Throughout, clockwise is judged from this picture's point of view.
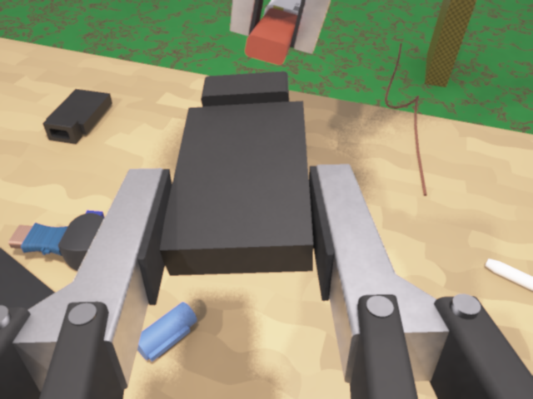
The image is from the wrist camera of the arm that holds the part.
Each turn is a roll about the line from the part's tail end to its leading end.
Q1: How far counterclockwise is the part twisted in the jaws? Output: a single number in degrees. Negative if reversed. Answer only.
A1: 4
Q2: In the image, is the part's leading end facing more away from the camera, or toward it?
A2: away
